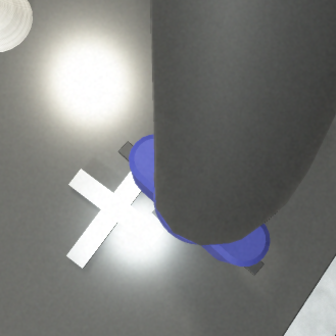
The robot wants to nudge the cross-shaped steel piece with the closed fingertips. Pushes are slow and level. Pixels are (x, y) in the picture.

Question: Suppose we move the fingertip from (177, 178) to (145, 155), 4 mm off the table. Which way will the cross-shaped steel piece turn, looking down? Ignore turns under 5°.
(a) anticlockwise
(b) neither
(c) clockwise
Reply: a
